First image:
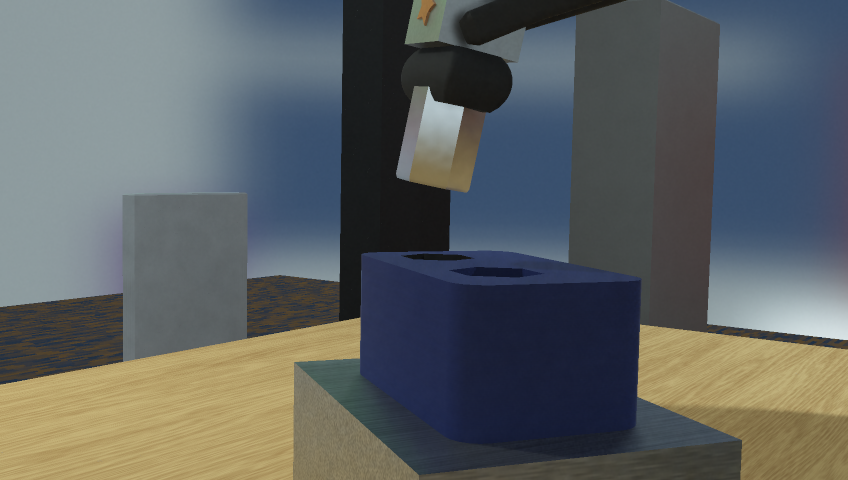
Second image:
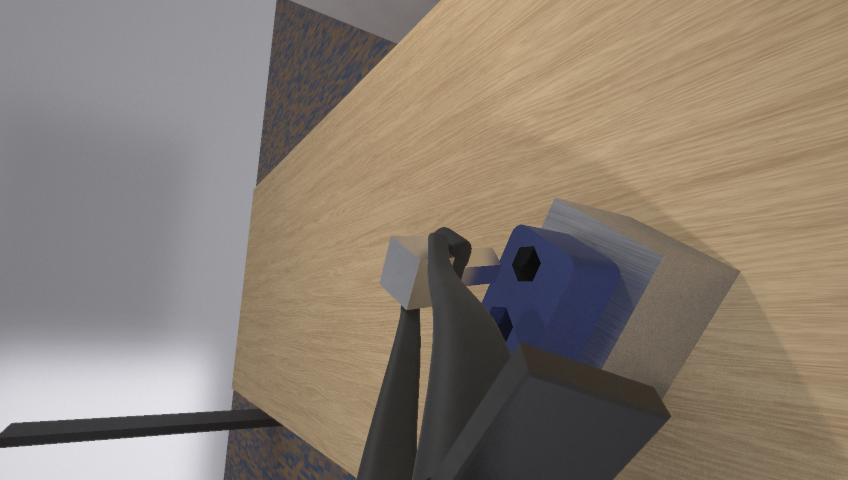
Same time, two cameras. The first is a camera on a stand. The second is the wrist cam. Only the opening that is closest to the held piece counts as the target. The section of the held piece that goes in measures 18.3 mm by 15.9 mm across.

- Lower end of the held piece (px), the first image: (431, 185)
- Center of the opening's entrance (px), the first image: (437, 257)
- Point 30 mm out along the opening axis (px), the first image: (440, 136)
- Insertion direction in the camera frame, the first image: [-0.02, 1.00, 0.08]
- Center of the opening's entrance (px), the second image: (525, 264)
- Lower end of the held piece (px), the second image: (487, 265)
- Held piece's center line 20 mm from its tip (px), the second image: (454, 268)
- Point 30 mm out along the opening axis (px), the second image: (475, 256)
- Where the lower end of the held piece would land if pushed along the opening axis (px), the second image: (516, 269)
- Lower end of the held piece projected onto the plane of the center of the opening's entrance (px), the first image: (430, 259)

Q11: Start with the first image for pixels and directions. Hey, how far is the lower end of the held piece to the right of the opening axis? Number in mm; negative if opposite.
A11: -1.8

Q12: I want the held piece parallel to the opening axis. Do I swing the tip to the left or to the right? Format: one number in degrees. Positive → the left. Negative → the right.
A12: -11

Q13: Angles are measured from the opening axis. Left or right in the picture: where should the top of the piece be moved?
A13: Left

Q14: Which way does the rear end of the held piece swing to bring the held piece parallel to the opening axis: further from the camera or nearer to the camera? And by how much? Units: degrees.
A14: 1° further

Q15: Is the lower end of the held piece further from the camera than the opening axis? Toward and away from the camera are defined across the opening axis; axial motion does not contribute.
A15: No

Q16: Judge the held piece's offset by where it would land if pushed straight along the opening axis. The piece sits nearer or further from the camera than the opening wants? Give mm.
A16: Nearer, 6.2 mm.

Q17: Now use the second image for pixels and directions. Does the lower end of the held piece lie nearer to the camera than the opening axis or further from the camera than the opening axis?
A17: Further

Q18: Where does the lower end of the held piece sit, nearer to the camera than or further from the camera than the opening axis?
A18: Further
